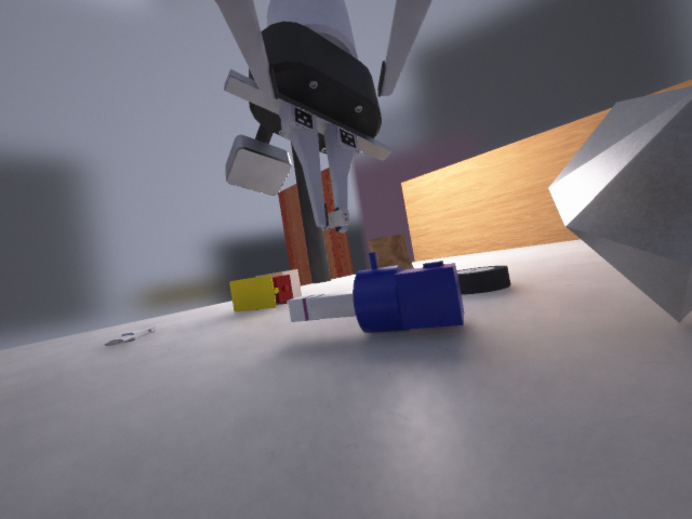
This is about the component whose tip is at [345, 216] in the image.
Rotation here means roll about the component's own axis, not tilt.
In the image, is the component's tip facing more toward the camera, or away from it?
Toward
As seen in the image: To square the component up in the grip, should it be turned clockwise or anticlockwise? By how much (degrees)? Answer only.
18° clockwise
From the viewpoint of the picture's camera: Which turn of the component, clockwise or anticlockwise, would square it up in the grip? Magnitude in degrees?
18° clockwise
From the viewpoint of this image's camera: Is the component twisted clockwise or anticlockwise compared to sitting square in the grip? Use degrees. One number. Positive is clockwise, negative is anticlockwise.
-18
